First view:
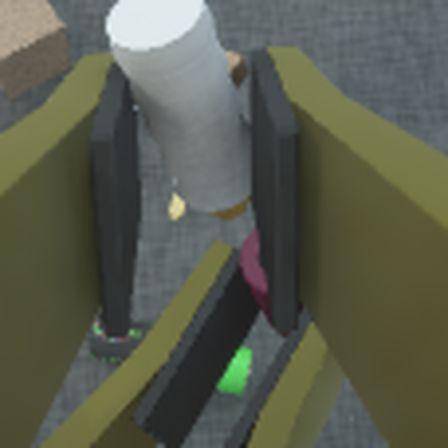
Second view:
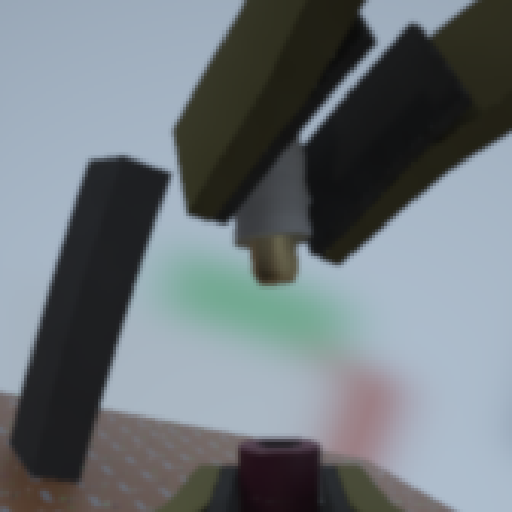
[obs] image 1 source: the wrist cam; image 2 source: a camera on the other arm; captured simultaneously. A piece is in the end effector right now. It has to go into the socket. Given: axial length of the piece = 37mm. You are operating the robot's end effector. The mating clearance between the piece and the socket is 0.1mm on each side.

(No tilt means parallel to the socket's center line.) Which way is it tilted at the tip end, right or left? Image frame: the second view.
right
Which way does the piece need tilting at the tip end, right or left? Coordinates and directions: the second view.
Left
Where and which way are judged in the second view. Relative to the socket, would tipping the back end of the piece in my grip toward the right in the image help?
Yes
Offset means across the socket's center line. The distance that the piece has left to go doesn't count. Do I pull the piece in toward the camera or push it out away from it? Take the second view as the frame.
Push it out away from the camera, 4.6 mm.
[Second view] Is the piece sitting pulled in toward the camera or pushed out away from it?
Pulled in toward the camera, 4.6 mm.
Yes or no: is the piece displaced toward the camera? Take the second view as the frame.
Yes
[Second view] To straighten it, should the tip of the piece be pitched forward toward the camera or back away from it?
The tip should be pitched back away from the camera.
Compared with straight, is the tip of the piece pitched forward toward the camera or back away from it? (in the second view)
The tip is pitched forward toward the camera.
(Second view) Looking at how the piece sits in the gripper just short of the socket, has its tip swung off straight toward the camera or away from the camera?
Its tip has swung 7° toward the camera.
